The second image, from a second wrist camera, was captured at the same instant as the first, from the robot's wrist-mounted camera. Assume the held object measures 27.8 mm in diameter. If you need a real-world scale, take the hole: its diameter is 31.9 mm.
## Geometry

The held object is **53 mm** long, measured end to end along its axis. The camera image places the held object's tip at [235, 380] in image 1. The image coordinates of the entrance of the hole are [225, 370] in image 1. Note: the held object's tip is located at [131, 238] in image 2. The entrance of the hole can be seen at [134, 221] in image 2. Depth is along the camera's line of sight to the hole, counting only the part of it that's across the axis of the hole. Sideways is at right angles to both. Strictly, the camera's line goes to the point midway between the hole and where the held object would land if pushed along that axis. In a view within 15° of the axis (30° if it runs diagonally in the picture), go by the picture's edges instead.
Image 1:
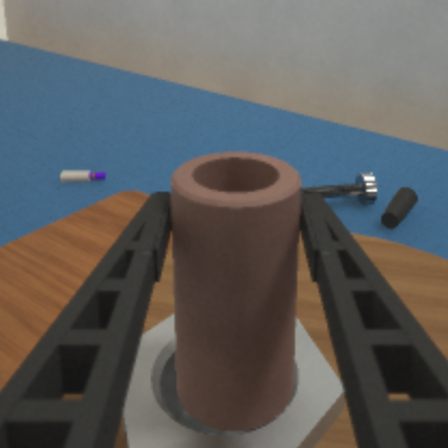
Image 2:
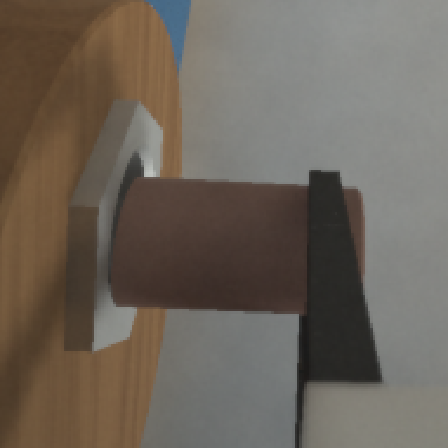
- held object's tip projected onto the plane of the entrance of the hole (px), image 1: [235, 380]
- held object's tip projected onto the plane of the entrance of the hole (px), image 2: [130, 238]
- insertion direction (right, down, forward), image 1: [0.00, 0.97, 0.24]
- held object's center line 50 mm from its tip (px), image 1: [235, 187]
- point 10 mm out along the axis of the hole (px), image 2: [176, 223]
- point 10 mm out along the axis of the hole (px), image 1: [225, 335]
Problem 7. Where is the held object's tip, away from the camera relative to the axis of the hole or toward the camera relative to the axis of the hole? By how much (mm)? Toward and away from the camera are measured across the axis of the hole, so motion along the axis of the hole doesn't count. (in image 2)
toward, 1.0 mm
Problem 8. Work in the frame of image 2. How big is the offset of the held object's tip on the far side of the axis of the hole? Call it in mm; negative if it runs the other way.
-1.0
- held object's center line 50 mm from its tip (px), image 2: [345, 248]
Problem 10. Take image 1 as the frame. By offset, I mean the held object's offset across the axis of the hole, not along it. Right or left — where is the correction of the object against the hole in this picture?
Left
